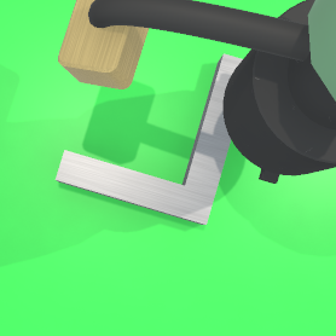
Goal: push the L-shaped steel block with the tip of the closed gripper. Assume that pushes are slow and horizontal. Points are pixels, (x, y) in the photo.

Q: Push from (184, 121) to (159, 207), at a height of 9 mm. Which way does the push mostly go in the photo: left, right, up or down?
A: down

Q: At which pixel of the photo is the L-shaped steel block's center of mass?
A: (173, 158)

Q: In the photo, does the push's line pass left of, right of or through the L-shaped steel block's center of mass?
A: Through it

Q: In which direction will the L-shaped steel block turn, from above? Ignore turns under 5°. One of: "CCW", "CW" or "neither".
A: neither
